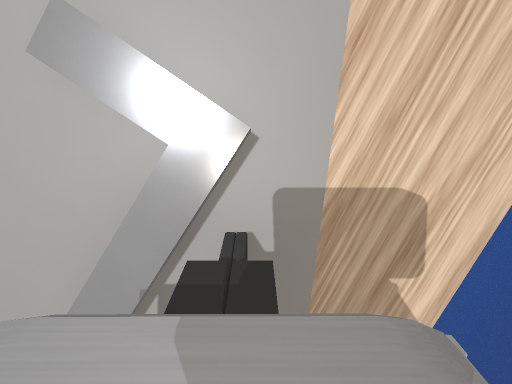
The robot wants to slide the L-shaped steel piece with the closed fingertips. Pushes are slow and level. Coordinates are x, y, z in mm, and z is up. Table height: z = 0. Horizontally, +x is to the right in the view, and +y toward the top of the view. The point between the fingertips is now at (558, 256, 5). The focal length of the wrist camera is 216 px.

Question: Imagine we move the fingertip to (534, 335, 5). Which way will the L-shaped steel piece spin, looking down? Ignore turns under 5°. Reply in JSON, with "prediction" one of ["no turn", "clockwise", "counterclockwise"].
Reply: {"prediction": "counterclockwise"}
